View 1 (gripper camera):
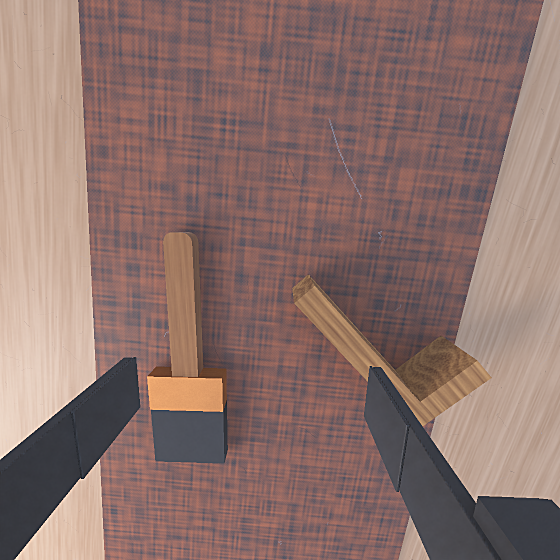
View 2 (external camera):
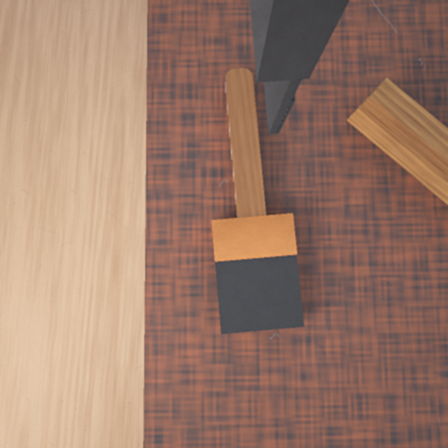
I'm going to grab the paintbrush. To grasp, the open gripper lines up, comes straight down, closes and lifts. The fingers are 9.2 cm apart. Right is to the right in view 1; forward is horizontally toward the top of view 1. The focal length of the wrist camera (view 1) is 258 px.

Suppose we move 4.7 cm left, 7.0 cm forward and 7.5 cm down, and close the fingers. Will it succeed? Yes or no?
No

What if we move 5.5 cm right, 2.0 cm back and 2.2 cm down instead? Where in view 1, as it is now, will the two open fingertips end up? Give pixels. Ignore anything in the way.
(276, 393) and (461, 400)

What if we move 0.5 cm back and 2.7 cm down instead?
(168, 359) and (348, 366)
